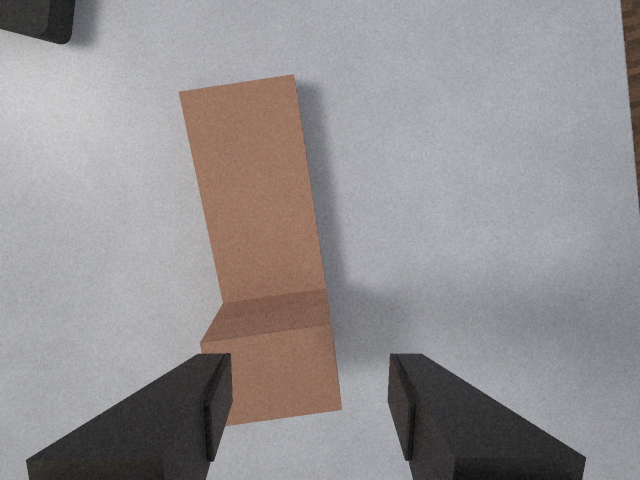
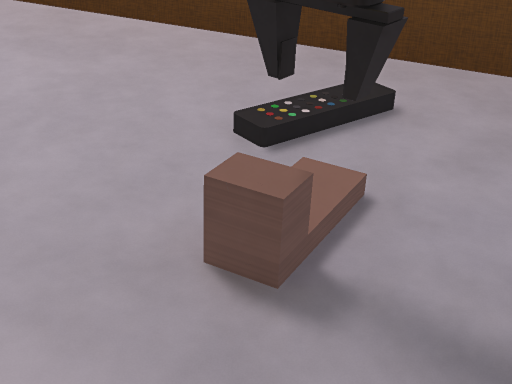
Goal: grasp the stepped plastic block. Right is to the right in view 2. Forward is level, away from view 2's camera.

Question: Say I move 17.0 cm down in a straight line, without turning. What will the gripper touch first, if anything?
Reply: The stepped plastic block
